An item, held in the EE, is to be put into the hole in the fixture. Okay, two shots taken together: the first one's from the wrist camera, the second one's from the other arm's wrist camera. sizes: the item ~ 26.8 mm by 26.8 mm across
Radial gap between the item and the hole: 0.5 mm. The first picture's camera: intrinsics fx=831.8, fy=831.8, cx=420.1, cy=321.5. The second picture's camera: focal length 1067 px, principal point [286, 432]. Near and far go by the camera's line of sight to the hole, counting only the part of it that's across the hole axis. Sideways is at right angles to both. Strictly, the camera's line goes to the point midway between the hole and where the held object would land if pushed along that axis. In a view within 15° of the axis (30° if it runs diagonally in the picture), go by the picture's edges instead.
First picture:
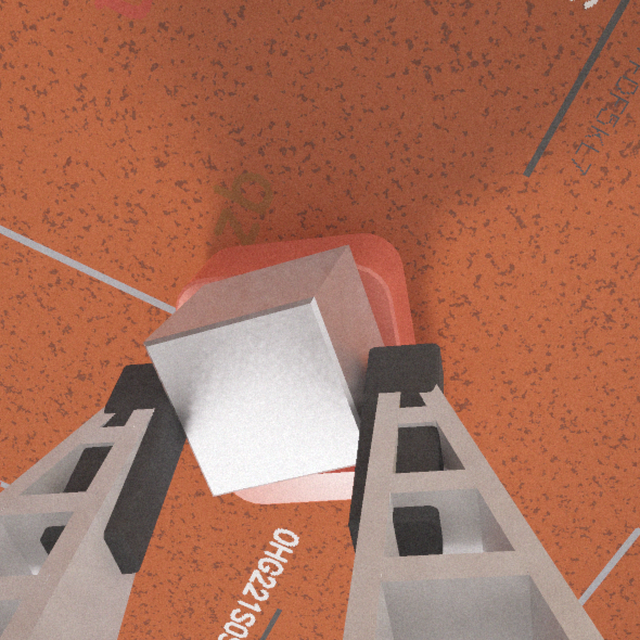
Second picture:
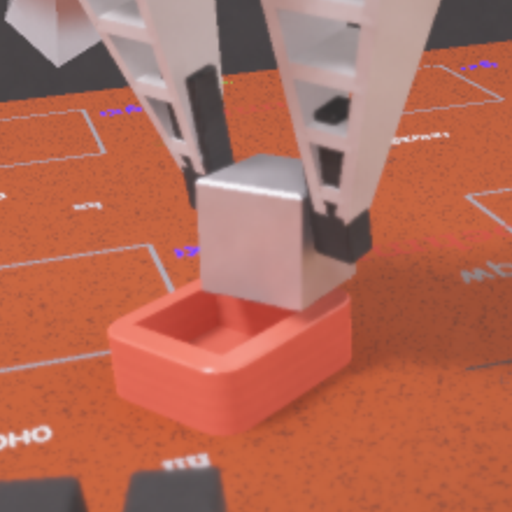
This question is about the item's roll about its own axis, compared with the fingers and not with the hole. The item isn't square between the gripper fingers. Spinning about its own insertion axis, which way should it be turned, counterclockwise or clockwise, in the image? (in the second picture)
clockwise
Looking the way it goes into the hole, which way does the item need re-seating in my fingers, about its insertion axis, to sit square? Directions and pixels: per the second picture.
Clockwise
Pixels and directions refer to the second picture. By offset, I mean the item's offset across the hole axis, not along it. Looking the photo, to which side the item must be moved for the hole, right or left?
Left
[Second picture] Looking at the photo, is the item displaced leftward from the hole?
No
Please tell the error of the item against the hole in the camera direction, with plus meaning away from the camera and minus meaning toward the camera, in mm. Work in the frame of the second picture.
+9.8 mm
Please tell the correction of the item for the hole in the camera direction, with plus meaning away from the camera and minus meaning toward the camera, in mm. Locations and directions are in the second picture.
-9.8 mm
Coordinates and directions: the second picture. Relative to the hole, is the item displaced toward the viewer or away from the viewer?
Away from the viewer
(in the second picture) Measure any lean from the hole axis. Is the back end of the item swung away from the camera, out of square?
Yes
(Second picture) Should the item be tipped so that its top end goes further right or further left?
left
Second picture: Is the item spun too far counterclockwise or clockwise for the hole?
Counterclockwise
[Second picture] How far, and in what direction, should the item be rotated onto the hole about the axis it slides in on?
10 degrees clockwise
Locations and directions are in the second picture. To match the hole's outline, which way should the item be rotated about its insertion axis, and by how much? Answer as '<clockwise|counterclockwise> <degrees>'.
clockwise 10
